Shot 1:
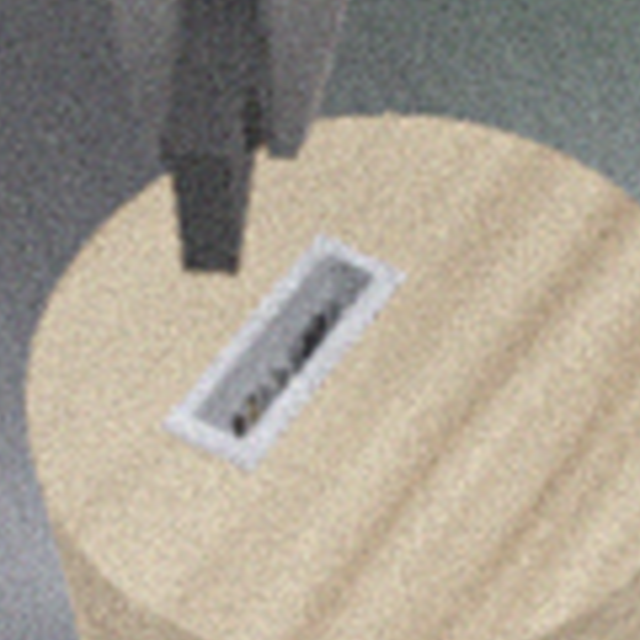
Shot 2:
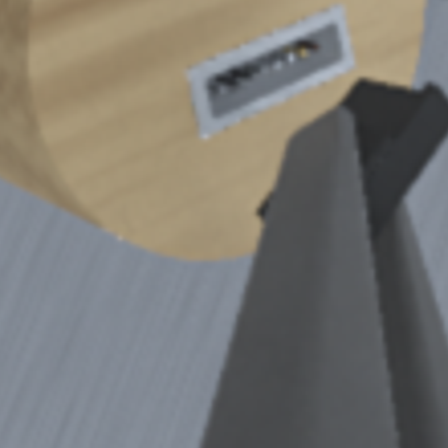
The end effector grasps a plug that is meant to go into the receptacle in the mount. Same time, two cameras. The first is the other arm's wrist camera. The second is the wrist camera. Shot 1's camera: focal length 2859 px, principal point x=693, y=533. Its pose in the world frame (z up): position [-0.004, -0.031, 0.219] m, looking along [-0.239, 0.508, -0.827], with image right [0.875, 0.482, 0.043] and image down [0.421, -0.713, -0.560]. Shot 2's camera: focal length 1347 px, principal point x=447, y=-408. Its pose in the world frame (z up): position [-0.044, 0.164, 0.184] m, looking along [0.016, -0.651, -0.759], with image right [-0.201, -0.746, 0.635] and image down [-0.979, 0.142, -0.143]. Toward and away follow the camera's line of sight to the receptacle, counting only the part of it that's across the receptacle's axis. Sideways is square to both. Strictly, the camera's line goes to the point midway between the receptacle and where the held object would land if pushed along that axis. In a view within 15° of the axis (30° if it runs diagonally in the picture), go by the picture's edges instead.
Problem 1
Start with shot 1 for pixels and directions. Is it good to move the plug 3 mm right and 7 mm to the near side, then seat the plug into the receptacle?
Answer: No. Turn the plug 28° clockwise, as seen from its rear end. Then make that move, and slide it straight in.
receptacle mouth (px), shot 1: x=285, y=344
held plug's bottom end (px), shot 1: x=224, y=183
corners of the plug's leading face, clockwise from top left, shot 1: x=209, y=92, x=266, y=95, x=240, y=279, x=180, y=275
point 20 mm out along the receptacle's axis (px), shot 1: x=265, y=178
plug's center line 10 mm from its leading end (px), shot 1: x=216, y=94
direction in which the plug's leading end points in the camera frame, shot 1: [-0.07, 0.57, 0.82]
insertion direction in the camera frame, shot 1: [-0.04, 0.56, 0.83]
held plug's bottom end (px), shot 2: x=318, y=154
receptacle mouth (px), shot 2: x=277, y=69
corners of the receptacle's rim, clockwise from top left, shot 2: x=204, y=78, x=337, y=20, x=345, y=60, x=212, y=121
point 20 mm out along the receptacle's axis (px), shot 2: x=374, y=91
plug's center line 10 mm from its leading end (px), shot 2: x=368, y=169
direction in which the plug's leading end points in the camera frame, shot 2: [-0.61, 0.16, 0.77]
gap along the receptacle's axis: 12 mm
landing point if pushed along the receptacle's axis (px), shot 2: x=264, y=137
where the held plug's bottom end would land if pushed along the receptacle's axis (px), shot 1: x=237, y=279
